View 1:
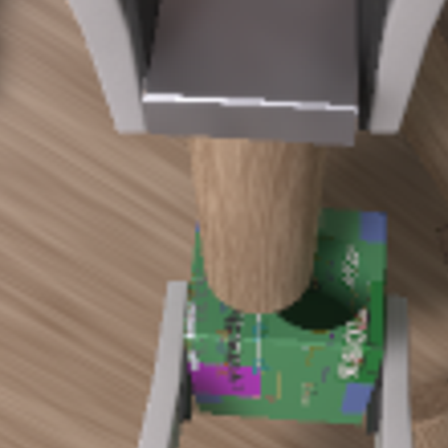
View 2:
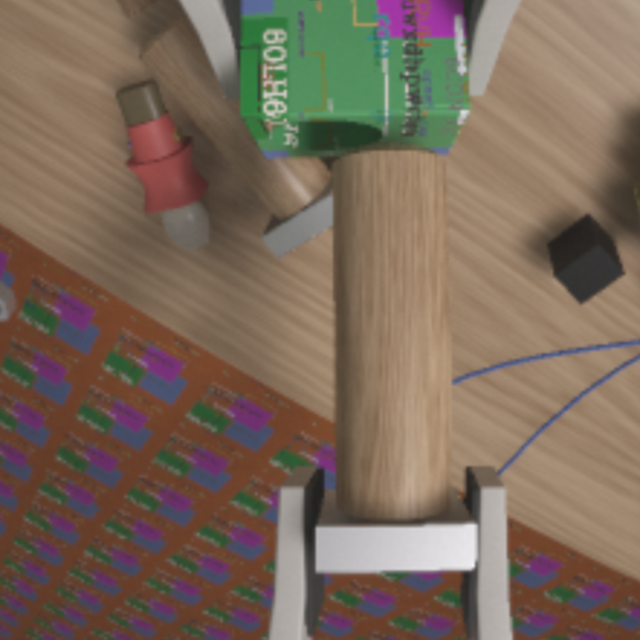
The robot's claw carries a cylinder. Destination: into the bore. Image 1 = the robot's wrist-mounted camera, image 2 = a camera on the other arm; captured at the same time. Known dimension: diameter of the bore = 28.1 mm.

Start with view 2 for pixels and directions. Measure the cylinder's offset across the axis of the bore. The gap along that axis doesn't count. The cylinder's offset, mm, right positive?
15 mm
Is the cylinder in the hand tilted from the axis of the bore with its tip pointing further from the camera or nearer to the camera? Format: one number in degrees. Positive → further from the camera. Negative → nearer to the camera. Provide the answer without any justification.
1
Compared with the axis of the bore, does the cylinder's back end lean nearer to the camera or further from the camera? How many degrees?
nearer, 1 deg
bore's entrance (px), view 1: [317, 281]
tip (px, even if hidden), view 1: [258, 267]
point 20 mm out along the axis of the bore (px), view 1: [321, 244]
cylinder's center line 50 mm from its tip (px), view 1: [258, 160]
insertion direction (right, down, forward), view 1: [0.04, 0.36, 0.93]
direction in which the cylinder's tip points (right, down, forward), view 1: [0.04, 0.35, 0.94]
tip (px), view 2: [388, 156]
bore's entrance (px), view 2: [325, 136]
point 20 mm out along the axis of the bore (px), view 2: [326, 217]
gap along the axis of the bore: 5 mm
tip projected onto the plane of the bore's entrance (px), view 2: [388, 135]
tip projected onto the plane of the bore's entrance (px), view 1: [258, 277]
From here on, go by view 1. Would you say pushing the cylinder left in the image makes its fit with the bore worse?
Yes
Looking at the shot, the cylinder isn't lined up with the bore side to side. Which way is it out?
Left
